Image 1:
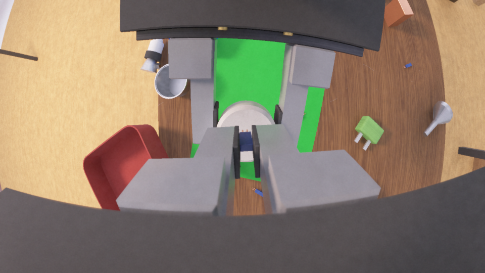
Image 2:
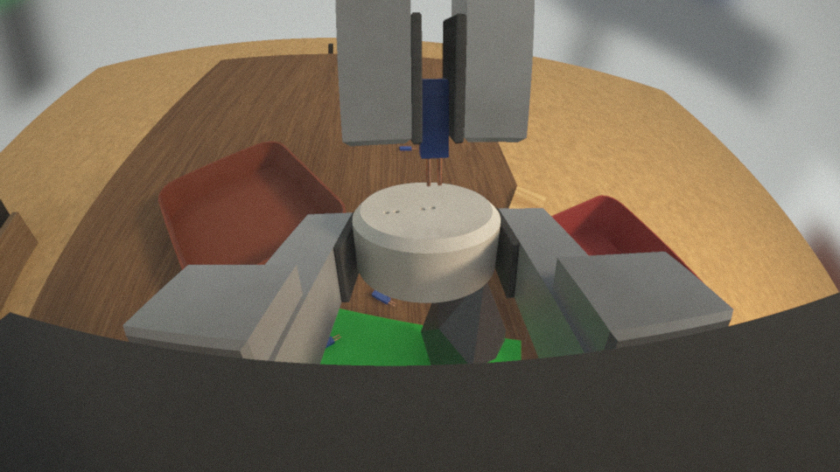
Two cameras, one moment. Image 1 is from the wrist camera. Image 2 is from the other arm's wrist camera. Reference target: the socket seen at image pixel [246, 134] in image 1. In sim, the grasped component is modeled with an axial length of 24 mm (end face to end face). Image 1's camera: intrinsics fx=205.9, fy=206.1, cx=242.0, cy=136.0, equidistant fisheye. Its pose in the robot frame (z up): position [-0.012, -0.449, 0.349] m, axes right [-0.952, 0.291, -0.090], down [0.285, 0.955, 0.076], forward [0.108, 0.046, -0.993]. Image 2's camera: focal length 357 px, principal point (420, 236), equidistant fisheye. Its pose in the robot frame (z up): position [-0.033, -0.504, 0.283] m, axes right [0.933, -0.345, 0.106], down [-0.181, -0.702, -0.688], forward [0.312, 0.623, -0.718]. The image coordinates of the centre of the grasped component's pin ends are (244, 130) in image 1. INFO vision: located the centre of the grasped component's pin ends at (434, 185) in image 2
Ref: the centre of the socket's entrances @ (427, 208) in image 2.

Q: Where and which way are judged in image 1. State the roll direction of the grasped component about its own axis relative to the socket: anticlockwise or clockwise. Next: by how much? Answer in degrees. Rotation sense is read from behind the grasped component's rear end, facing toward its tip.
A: Hard to tell from this view: somewhere between 20 degrees clockwise and 18 degrees anticlockwise. A closer look or another angle would help.
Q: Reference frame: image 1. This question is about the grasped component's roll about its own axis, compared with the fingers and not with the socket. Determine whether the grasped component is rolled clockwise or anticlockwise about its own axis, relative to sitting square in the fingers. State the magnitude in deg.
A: Hard to tell from this view: somewhere between 12 degrees clockwise and 26 degrees anticlockwise. I'd look again from closer, or from another side.
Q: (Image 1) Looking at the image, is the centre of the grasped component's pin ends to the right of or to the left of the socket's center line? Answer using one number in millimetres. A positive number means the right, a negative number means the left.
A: -0.7
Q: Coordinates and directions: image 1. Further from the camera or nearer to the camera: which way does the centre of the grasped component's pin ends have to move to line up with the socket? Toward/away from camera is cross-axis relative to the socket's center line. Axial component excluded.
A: Further
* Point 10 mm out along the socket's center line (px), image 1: (246, 140)
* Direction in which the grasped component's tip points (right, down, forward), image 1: [-0.02, -0.36, 0.93]
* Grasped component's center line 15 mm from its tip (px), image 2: (433, 121)
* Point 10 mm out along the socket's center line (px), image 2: (427, 171)
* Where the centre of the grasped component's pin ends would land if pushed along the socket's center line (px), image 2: (433, 217)
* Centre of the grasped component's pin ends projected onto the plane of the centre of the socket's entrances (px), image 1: (244, 125)
